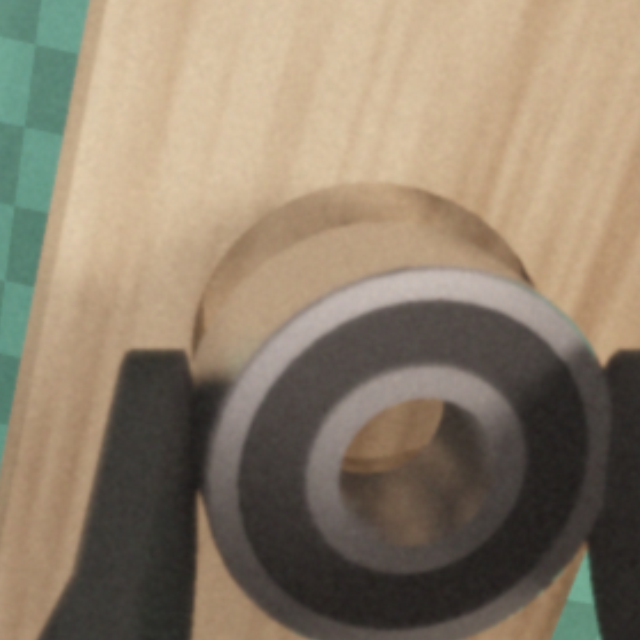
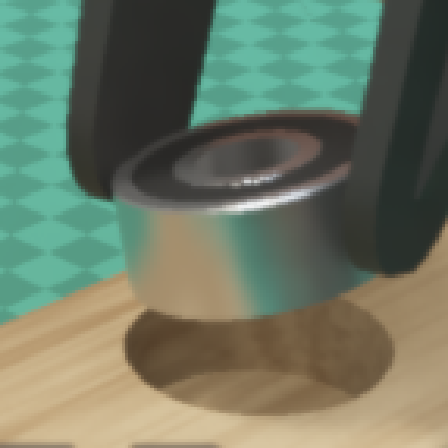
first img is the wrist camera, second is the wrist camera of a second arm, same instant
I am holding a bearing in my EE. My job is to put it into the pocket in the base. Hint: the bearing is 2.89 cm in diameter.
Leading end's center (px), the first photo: (374, 407)
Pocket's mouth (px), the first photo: (368, 357)
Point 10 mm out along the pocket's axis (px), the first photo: (373, 404)
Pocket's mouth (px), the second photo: (257, 345)
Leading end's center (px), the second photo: (262, 261)
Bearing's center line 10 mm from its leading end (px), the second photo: (249, 173)
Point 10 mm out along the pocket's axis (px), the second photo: (261, 263)
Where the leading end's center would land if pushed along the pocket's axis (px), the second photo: (258, 344)
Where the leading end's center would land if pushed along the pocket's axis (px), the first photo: (368, 360)

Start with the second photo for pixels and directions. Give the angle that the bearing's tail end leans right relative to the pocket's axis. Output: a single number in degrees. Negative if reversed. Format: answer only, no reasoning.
-11

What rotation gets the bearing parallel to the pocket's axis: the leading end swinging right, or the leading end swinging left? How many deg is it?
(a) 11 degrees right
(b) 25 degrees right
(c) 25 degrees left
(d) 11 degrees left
d

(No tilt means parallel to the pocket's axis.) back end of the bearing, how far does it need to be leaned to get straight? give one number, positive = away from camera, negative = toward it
-5°

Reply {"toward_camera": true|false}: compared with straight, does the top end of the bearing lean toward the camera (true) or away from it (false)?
{"toward_camera": false}

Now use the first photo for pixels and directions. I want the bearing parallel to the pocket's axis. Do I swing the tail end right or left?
Left
